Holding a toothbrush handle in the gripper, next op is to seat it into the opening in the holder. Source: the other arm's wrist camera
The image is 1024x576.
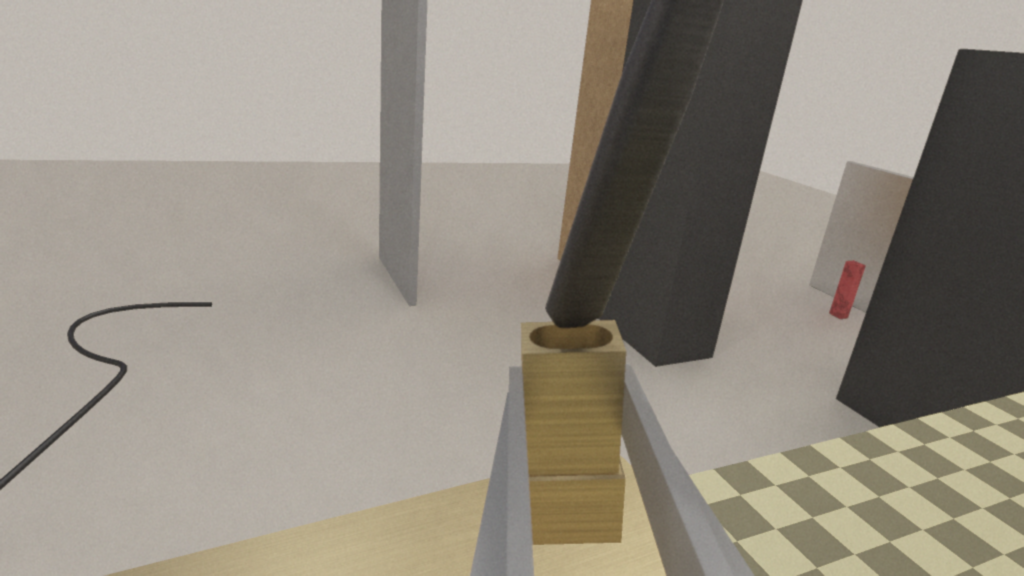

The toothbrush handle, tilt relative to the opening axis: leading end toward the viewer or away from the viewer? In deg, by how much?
Away, 14 deg
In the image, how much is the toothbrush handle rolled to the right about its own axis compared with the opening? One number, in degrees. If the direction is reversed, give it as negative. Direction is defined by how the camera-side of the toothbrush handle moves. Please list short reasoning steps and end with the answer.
Across its leading end, its midline runs from x=553, y=323 to x=586, y=320
Matched to the opening, that would run from x=552, y=318 to x=587, y=325
So it's rolled about 20° to the right
=> 20
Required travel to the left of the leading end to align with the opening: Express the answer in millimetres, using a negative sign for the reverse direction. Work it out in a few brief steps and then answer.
Leading end at x=569, y=321, opening at x=570, y=336
Gap along the axis ≈ 3.9 mm
Pushed straight in, it lands at x=569, y=335
Its miss has a component of 1.4 px to the left
Scale that way ≈ 4.01 px/mm
Offset = 1.4 / 4.01 = 0.3 mm
=> -0.3
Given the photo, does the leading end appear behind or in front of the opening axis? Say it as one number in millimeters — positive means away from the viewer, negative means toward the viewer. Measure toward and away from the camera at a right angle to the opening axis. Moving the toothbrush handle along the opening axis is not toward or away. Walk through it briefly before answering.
Leading end at x=569, y=321, opening at x=570, y=336
Gap along the axis ≈ 3.9 mm
Pushed straight in, it lands at x=569, y=335
Its miss has a component of 0.3 px away from the viewer
Scale that way ≈ 1.85 px/mm
Offset = 0.3 / 1.85 = 0.2 mm
=> 0.2
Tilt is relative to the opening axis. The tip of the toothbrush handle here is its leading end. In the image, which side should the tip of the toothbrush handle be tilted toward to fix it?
Right
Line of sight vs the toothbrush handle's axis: 52 deg
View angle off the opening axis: 63 deg
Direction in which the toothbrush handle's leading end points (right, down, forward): [-0.22, 0.77, 0.60]
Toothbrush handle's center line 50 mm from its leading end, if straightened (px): x=573, y=113
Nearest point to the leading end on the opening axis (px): x=571, y=322
